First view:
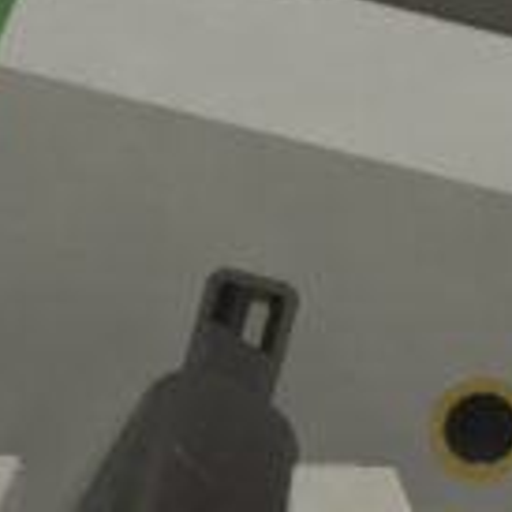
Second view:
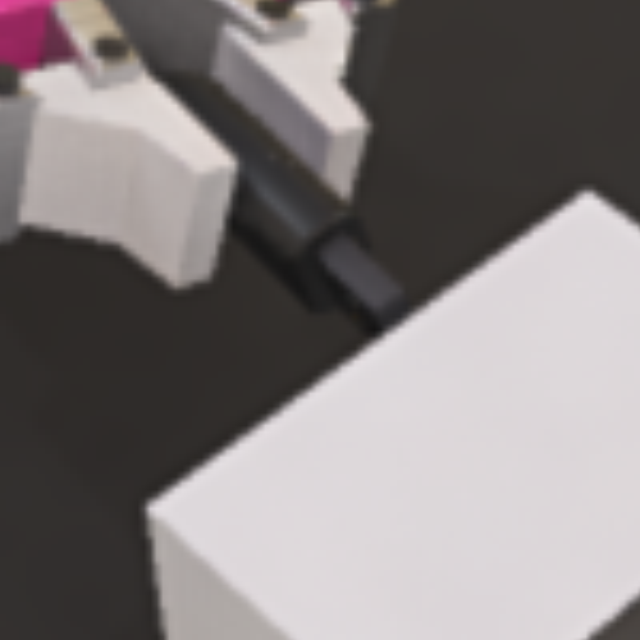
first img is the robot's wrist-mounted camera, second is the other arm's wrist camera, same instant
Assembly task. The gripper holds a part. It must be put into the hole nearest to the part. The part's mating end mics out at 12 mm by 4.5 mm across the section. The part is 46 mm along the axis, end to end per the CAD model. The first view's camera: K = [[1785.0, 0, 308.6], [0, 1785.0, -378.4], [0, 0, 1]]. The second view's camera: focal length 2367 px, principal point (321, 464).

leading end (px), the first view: (195, 411)
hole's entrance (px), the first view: (231, 367)
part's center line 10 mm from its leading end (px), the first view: (179, 486)
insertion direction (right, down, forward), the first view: [-0.04, -0.08, 1.00]
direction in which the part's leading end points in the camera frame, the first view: [0.03, -0.02, 1.00]
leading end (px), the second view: (400, 327)
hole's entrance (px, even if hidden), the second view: (441, 396)
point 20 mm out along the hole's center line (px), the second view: (324, 301)
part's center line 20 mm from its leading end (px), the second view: (296, 226)
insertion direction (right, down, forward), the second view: [0.67, 0.58, -0.46]
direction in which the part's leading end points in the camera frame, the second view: [0.61, 0.64, -0.46]
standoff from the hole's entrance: 10 mm
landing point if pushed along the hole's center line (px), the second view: (459, 375)
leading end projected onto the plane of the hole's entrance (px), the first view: (198, 340)
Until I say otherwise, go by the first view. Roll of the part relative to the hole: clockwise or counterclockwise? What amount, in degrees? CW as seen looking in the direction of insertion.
16° clockwise
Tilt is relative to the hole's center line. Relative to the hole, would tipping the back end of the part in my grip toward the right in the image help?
Yes
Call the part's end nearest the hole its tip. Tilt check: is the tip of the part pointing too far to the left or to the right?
right
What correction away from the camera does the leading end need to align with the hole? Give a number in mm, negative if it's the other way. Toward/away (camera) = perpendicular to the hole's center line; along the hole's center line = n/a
2
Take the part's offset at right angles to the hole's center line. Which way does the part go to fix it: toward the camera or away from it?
Away from the camera, 2 mm.
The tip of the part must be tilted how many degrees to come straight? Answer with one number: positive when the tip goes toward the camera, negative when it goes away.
+3°
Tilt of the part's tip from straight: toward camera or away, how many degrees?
Away, 3°
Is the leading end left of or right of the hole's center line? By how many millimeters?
2 mm left
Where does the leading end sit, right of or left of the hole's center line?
left
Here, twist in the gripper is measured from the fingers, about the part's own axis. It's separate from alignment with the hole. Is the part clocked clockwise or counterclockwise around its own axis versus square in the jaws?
clockwise
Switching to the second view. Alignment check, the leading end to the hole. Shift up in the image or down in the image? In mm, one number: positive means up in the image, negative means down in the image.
-3
